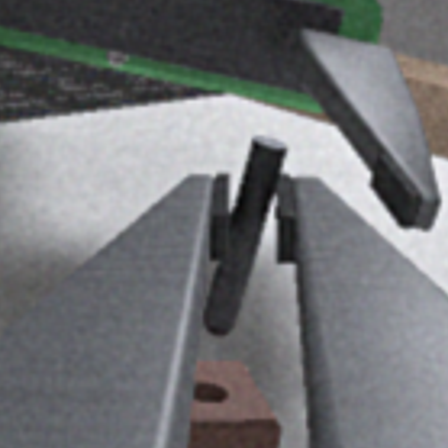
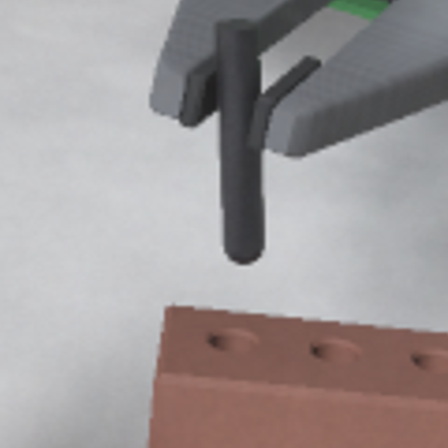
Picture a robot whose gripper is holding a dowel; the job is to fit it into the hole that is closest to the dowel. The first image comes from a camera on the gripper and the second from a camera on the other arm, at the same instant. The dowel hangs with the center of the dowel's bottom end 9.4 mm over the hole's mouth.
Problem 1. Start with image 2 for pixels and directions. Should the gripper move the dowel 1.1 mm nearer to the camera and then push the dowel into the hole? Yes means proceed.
No. Swing the dowel's tail end 8° to the right, pivoting on its bottom. Then make that move, and push it straight in.
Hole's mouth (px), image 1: (207, 392)
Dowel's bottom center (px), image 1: (215, 334)
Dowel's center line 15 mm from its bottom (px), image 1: (244, 233)
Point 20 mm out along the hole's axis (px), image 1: (224, 258)
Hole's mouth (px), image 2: (233, 340)
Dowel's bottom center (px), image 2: (244, 263)
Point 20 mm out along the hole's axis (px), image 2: (251, 180)
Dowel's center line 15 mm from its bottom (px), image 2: (240, 137)
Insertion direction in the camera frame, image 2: [-0.13, 0.90, 0.42]
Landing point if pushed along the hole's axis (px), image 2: (236, 336)
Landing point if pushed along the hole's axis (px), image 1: (206, 396)
